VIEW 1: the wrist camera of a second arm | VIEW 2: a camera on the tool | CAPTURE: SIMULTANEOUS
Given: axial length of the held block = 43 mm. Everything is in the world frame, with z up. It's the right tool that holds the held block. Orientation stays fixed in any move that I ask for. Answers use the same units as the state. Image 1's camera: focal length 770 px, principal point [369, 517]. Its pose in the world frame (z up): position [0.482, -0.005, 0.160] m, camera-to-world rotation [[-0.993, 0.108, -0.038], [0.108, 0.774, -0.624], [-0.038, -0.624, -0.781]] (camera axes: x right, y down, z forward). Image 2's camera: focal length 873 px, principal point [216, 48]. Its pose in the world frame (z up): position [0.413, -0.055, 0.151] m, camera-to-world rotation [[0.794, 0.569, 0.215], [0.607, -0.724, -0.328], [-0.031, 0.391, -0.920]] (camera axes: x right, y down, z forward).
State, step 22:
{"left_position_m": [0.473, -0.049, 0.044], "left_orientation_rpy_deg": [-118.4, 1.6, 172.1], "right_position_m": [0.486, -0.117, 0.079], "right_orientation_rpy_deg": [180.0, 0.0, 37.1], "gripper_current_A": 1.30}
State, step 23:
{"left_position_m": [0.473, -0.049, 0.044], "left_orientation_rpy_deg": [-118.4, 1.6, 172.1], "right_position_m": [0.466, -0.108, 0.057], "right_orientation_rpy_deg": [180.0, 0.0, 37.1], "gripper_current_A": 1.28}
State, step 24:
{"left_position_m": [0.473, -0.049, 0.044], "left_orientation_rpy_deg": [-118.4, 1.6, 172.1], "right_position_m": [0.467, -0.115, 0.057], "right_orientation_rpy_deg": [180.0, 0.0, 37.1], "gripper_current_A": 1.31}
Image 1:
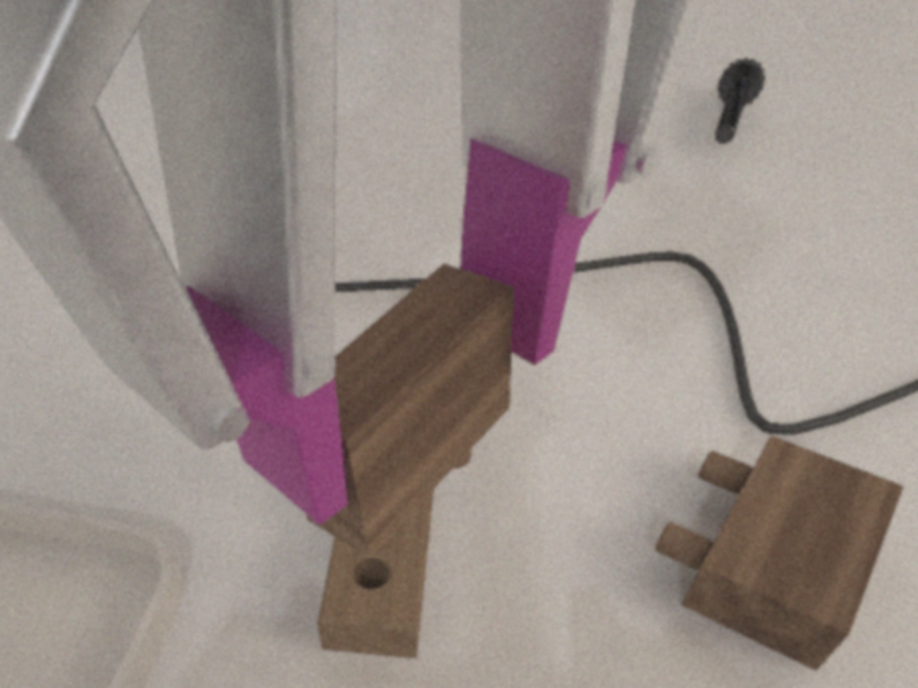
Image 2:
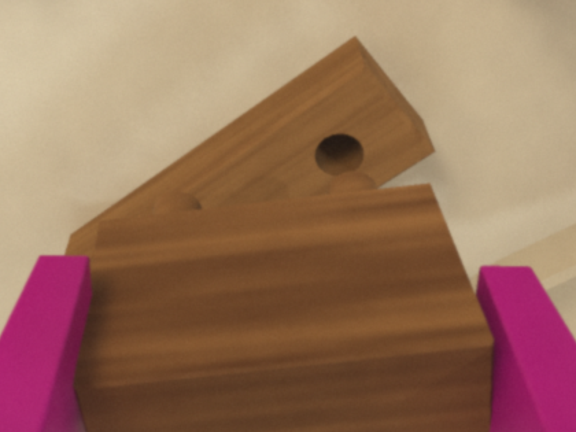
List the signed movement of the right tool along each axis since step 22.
[-0.019, 0.002, -0.022]
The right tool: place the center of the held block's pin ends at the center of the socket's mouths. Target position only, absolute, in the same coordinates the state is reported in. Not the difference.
[0.475, -0.121, 0.041]
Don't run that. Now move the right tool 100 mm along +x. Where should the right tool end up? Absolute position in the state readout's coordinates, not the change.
[0.567, -0.115, 0.057]
